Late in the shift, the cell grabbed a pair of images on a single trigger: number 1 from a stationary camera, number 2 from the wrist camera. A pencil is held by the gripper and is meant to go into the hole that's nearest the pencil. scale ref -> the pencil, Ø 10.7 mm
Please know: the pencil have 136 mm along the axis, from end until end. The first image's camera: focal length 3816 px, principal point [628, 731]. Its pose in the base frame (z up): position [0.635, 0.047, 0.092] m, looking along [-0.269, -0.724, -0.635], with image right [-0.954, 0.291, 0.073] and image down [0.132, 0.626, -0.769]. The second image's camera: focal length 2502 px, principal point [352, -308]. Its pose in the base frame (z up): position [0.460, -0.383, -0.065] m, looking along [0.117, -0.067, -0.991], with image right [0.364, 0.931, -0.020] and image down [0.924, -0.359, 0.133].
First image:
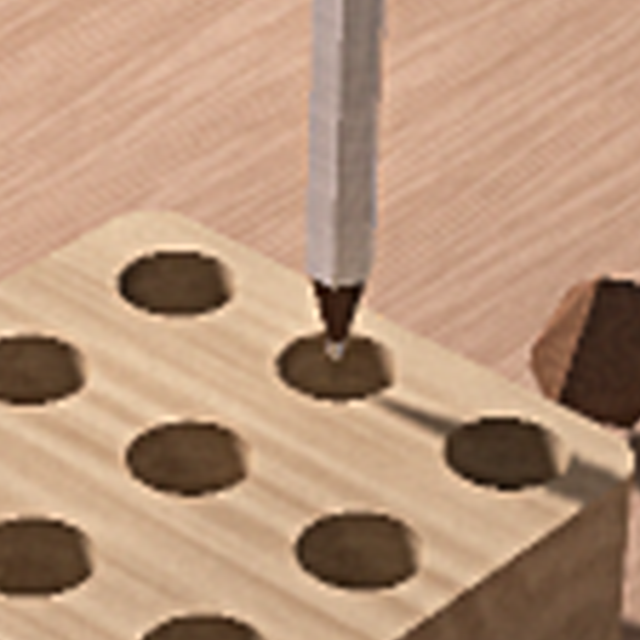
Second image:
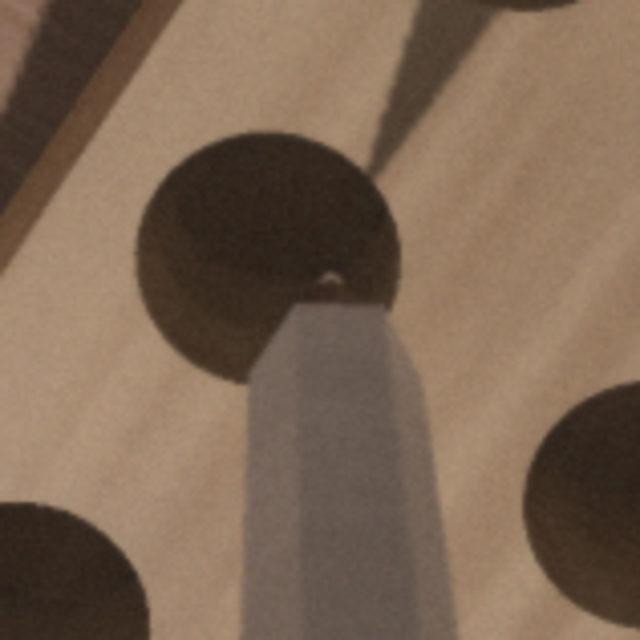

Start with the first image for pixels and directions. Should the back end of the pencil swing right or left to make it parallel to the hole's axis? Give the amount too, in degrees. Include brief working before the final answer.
Leading end at [336, 358]
50 mm back along its center line: [346, 70]
If it were straight, that would be at [344, 61]
The difference has a component of 2.3 px right
At about 7.18 px/mm, that's 2.3 / 7.18 = 0.3 mm
Its back end leans asin(0.3 / 50) = 0° that way
=> 0°
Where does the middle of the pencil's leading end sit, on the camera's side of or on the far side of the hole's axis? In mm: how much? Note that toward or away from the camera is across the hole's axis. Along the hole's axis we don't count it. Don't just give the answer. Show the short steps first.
The first image: leading end at [336, 358], hole at [337, 366]
The second image: leading end at [330, 281], hole at [268, 260]
Let g be the gap along the axis, d the offset away from the first image's camera, and s the offset to the right in the first image
s ≈ -0.3 mm
In the first image it looks 1.1 mm out along the axis: 0.83 g + 0.56 d = 1.1
In the second image it looks 4.4 mm across the axis (right is positive): -0.97 d - 0.26 s = 4.4
Solving: g = 4.3 mm, d = -4.5 mm
=> camera's side, 4.5 mm
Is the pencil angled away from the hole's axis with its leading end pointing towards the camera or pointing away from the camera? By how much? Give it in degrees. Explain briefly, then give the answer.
Leading end at [336, 358]
50 mm back along its center line: [346, 70]
If it were straight, that would be at [344, 61]
The difference has a component of 8.8 px towards the camera
At about 3.62 px/mm, that's 8.8 / 3.62 = 2.4 mm
Its back end leans asin(2.4 / 50) = 3° that way, so its leading end points away from the camera
=> away, 3°
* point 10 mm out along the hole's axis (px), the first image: [339, 310]
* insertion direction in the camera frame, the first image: [-0.07, 0.77, 0.64]
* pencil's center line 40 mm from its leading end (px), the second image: [345, 554]
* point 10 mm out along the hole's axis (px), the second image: [259, 315]
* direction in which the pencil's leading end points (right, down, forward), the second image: [-0.03, -0.12, 0.99]
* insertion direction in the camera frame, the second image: [0.02, -0.13, 0.99]
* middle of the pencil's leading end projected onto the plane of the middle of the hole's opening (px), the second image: [332, 257]
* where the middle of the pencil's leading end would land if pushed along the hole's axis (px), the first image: [335, 383]
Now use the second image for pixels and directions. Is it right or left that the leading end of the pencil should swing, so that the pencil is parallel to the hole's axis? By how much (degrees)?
right, 3°
